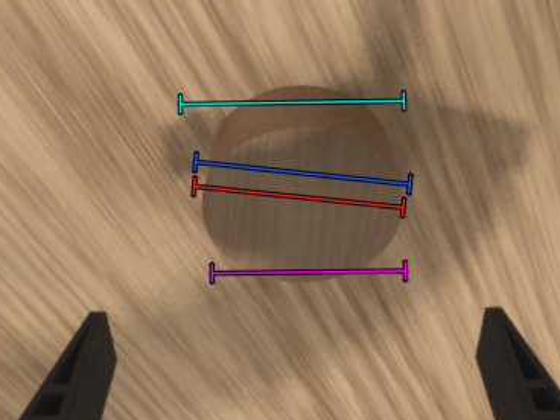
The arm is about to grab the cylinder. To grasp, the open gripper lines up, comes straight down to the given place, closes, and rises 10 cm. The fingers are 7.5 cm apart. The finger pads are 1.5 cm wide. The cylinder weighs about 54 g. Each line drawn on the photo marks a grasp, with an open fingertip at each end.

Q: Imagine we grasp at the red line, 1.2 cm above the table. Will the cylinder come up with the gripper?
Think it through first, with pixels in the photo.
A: Open fingertips: [194, 186] and [403, 207]
Way in: clear.
The fingers overlap it by 1.3 cm from their tips.
Width at the pads: 6.6 cm
Once gripped, the pads press on it head-on.
Weight: about 54 g
Center of mass: [301, 186], 0.6 cm horizontally from the middle of where it's gripped
The pads can hold that.
Answer: Yes
